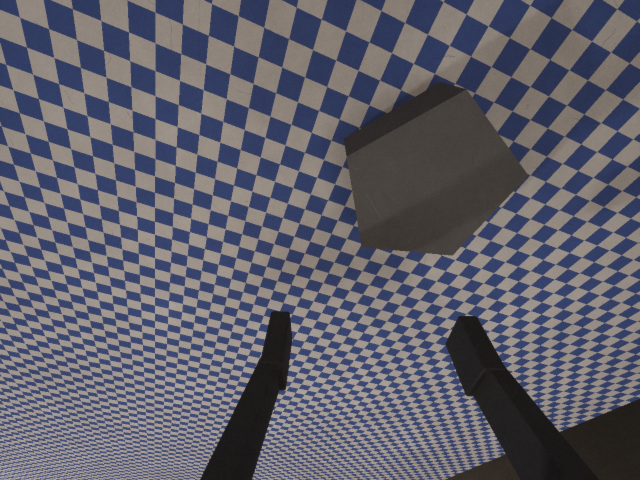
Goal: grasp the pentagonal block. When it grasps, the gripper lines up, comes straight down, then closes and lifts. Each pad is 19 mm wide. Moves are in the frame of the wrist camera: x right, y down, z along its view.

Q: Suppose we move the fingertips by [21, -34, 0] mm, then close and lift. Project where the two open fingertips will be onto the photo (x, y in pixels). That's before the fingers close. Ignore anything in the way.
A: [335, 254] and [496, 257]

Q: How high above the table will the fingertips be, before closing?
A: 30 mm

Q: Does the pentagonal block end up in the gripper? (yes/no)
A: no

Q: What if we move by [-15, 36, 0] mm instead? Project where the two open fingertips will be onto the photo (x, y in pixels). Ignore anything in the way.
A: [259, 403] and [418, 408]

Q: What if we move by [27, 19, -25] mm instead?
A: [356, 399] and [558, 405]

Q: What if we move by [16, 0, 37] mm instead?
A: [324, 306] and [447, 309]

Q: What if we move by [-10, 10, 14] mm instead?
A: [274, 337] and [417, 341]
